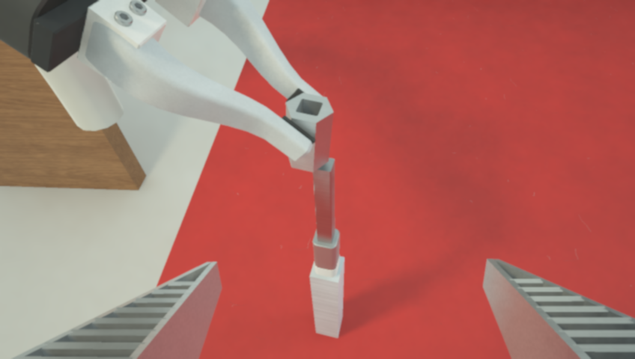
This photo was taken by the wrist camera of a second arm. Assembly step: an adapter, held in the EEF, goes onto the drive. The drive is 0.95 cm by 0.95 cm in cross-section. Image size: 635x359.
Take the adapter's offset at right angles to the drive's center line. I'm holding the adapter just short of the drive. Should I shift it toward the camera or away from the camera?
I should shift it toward the camera.
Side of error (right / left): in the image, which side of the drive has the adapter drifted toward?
Left
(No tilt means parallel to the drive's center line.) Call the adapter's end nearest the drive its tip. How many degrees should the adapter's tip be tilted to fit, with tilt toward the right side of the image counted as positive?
5°
